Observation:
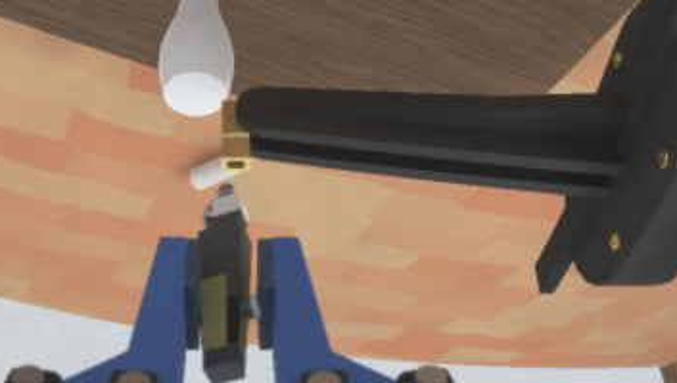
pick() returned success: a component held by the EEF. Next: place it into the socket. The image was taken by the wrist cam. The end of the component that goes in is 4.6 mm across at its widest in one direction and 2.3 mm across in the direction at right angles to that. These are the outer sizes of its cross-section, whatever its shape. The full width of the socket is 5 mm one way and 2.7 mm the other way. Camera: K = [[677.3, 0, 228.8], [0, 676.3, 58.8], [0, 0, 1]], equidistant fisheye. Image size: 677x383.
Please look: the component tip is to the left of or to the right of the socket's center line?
left
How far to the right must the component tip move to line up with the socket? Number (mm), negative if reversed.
+2.6
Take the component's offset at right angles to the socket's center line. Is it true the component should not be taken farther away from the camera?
No
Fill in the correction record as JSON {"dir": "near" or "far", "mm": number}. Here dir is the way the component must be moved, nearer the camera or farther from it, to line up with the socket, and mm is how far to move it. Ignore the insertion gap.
{"dir": "far", "mm": 4.6}
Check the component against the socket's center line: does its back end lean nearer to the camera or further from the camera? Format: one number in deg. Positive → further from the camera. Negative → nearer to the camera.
-16
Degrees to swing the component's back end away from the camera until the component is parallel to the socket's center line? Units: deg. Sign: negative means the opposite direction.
+16
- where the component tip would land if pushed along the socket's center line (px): x=225, y=152
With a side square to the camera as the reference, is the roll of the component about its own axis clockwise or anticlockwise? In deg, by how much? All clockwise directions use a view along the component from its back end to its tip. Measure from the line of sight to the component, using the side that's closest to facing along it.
Hard to tell from this view: somewhere between 1° anticlockwise and 38° anticlockwise. I'd look again from closer, or from another side.
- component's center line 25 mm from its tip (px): x=225, y=247
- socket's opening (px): x=235, y=164
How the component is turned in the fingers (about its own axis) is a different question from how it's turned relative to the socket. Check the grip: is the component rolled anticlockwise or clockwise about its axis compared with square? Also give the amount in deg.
Hard to tell from this view: somewhere between 6° clockwise and 31° anticlockwise. I'd look again from closer, or from another side.
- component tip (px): x=225, y=184
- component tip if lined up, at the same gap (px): x=236, y=196
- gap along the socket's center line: 11.1 mm
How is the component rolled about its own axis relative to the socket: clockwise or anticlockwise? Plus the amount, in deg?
Hard to tell from this view: probably between 9° clockwise and 28° anticlockwise. A closer look or another angle would help.
